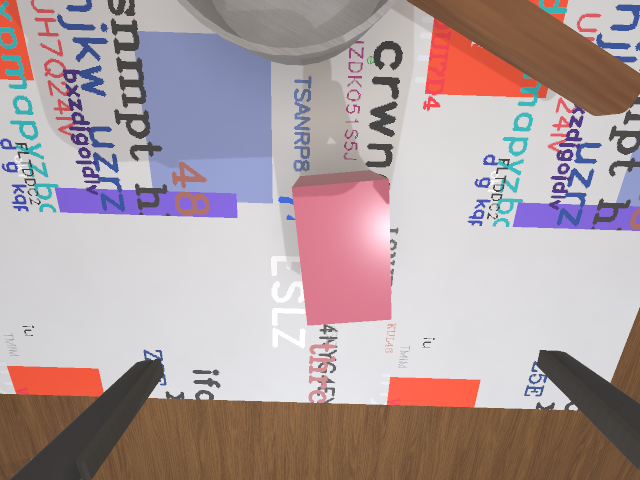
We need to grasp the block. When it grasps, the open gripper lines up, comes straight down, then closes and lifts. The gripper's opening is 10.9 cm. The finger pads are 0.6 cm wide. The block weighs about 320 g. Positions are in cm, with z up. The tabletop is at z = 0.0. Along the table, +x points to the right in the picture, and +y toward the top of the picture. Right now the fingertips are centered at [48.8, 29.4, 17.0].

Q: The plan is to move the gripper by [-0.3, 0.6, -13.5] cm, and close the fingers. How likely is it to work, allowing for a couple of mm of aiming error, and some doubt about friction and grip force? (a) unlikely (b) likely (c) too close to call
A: b

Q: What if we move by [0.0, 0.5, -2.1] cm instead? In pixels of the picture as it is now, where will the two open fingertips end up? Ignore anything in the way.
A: [190, 313] and [499, 305]

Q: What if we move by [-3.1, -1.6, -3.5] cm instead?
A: [137, 339] and [396, 333]

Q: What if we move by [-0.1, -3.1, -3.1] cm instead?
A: [209, 377] and [469, 371]

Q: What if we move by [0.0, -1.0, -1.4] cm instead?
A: [187, 362] and [502, 354]

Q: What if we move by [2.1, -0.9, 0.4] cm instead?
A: [232, 402] and [613, 394]

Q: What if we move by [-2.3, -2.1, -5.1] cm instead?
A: [175, 328] and [404, 322]

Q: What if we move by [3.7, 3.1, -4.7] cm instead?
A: [298, 225] and [565, 216]
